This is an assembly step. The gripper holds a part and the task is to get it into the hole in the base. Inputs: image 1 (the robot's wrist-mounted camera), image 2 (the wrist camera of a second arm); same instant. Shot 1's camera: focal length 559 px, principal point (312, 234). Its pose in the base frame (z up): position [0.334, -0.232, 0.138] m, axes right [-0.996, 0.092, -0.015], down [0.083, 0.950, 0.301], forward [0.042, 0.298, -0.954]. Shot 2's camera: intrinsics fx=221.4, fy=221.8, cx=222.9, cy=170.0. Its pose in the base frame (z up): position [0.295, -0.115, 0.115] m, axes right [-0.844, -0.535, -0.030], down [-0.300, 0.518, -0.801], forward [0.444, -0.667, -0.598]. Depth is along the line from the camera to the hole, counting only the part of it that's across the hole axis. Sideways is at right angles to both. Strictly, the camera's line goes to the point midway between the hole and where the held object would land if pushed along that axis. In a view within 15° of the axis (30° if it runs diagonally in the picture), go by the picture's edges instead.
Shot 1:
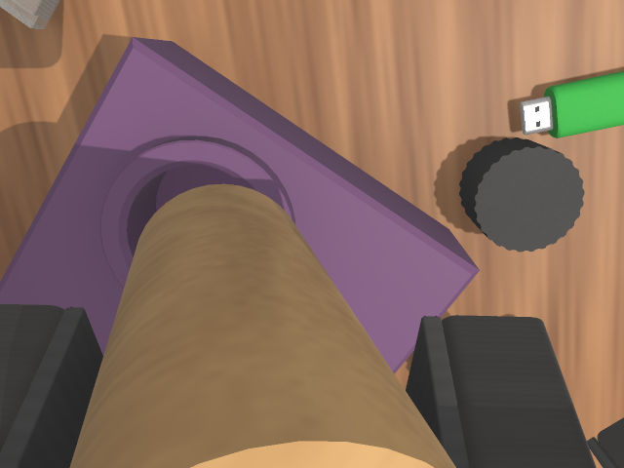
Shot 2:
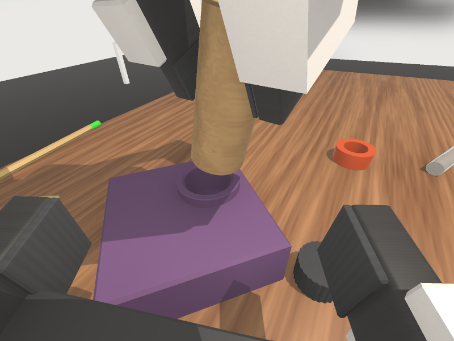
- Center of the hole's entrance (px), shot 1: (196, 238)
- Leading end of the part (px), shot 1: (222, 267)
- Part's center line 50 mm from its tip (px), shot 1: (252, 457)
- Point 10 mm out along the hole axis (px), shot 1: (185, 254)
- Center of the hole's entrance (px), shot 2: (207, 177)
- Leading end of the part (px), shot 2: (217, 156)
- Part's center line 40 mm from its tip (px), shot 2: (230, 85)
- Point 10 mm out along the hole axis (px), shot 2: (206, 163)
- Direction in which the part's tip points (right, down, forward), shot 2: [-0.15, 0.71, 0.68]
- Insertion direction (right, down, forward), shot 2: [0.03, 0.80, 0.60]
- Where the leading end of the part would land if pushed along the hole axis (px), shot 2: (218, 181)
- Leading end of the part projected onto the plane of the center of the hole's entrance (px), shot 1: (237, 235)
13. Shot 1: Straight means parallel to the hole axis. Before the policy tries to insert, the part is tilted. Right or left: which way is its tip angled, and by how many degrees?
Left, 10.3 degrees
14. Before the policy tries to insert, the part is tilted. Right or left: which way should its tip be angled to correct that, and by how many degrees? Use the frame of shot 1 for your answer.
Right, 10.3 degrees
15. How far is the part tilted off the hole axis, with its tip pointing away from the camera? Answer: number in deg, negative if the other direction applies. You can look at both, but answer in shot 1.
7.4
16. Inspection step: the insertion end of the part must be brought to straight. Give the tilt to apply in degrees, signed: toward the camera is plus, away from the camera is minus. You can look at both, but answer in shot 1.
7.4°
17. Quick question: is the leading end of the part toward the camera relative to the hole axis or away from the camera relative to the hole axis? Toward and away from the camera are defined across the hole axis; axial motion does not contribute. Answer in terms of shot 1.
Toward
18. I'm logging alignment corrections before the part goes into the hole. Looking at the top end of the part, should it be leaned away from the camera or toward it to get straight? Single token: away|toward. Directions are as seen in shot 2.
away
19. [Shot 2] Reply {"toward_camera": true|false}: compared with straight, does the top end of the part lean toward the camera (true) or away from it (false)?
{"toward_camera": true}
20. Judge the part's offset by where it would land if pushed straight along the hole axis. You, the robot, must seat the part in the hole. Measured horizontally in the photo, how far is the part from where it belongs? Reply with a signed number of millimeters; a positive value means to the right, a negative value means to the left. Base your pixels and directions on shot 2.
+6.5 mm
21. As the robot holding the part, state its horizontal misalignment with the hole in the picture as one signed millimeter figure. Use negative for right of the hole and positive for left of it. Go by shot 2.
-6.5 mm
